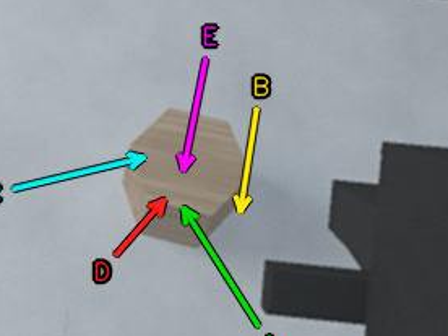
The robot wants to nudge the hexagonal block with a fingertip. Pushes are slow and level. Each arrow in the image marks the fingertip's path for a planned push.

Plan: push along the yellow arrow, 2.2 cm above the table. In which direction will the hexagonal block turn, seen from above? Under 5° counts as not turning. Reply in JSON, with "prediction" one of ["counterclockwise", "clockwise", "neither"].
{"prediction": "clockwise"}
